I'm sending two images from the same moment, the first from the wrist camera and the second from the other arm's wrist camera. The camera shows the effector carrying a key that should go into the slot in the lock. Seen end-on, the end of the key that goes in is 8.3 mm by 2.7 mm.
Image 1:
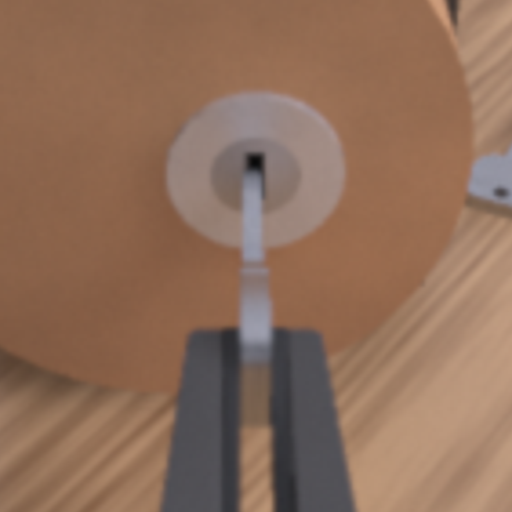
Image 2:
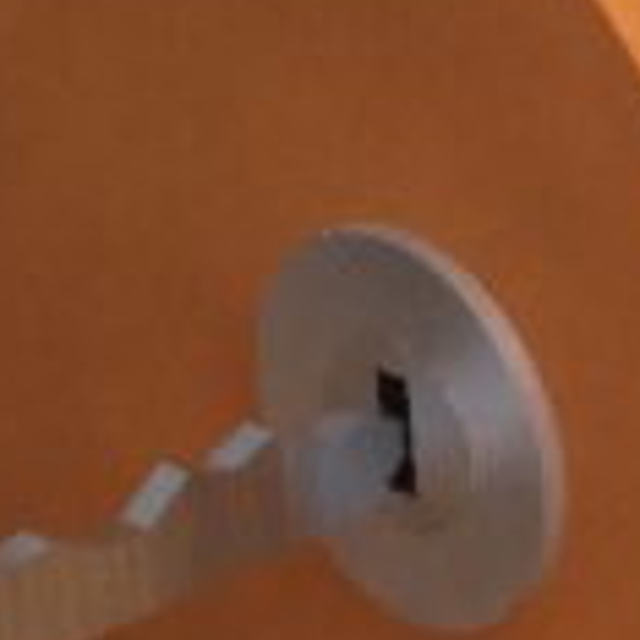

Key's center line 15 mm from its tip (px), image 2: (191, 519)
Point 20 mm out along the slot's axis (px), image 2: (130, 549)

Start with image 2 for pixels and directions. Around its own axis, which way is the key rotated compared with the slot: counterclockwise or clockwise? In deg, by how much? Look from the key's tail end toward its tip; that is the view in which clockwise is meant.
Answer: 0°
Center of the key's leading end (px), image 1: (251, 177)
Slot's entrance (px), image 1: (255, 176)
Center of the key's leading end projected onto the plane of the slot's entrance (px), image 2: (390, 431)
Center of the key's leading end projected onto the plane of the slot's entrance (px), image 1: (251, 177)

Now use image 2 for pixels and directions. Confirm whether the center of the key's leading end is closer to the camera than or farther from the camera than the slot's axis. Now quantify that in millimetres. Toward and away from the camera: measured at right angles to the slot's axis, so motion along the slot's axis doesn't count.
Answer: 0.5 mm farther

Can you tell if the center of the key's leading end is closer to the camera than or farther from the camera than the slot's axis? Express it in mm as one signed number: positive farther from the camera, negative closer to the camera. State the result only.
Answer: 0.5
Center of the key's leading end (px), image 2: (388, 432)
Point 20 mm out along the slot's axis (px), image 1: (257, 253)
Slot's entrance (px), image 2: (397, 433)
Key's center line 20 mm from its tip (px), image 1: (252, 254)
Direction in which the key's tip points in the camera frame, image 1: [0.00, -0.66, 0.75]
